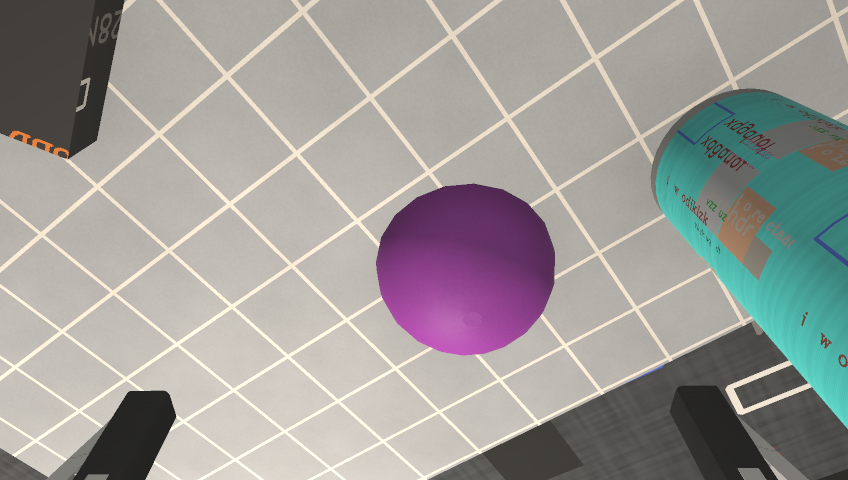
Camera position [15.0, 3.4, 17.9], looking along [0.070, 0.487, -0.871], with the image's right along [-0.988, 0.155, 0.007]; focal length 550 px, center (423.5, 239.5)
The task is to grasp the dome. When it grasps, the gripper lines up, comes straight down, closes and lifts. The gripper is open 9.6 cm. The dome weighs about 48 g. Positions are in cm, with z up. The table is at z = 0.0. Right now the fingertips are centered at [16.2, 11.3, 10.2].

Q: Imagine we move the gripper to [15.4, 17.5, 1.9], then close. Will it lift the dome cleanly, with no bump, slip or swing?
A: No.

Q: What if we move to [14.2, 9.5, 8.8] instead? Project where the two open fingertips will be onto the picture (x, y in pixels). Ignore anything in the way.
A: [264, 273] and [751, 269]

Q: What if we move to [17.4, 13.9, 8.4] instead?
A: [195, 429] and [585, 426]
